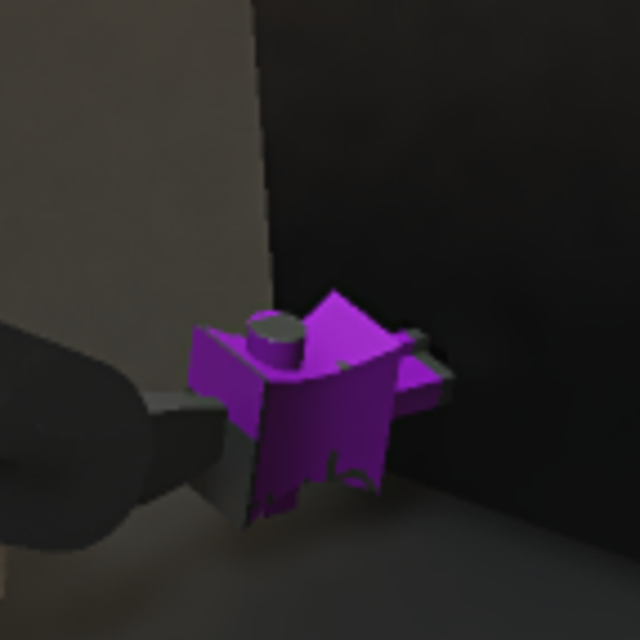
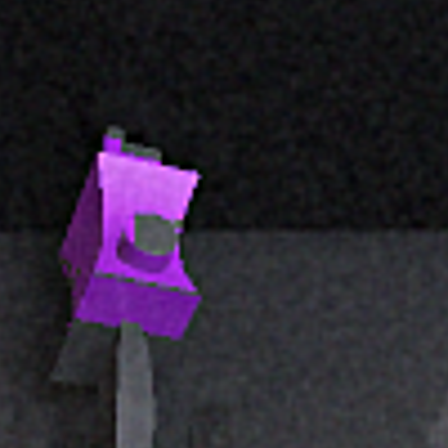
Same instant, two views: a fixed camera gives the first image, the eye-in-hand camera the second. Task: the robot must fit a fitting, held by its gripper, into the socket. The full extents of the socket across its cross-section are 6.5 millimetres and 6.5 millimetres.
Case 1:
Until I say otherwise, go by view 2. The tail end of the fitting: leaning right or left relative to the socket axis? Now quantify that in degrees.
0°
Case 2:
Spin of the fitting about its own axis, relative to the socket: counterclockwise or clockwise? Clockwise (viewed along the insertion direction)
Clockwise
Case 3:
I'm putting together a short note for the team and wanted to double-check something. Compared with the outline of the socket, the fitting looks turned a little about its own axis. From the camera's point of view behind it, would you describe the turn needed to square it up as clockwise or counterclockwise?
Counterclockwise
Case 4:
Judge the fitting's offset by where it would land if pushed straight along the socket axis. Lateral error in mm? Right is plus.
1.8 mm
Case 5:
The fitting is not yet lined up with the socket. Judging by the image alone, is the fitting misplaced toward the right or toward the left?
Toward the right
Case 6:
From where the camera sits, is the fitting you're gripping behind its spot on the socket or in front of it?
Behind
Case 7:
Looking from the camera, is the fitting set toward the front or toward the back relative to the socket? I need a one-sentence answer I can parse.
It is set toward the back.
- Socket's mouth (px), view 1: (425, 359)
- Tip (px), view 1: (433, 372)
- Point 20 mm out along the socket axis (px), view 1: (254, 403)
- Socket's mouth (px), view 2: (111, 144)
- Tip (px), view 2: (127, 153)
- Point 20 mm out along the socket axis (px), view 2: (105, 290)
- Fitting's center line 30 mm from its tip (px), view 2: (121, 383)
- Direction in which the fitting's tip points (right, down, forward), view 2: [0.00, -0.82, 0.57]
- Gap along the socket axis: 0.5 mm
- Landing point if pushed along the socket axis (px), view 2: (128, 150)
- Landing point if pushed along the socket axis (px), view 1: (437, 371)
